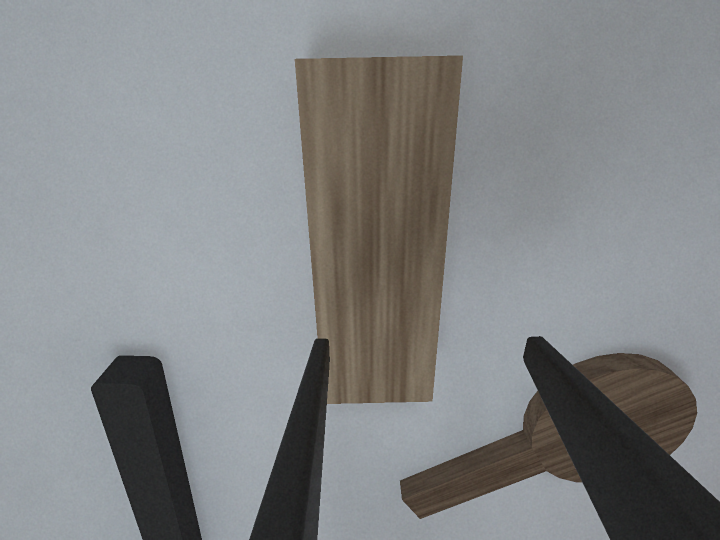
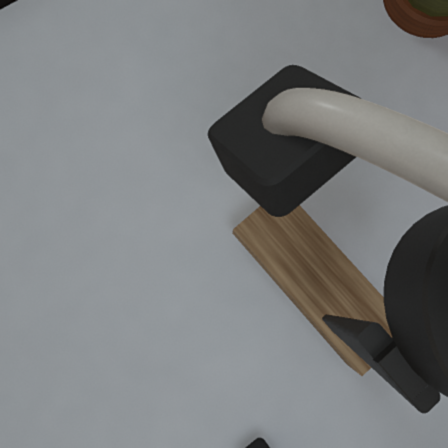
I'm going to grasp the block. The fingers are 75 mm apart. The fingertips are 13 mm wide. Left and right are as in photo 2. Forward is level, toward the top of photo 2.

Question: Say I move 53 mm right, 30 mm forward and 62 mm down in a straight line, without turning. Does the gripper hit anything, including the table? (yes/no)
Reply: yes
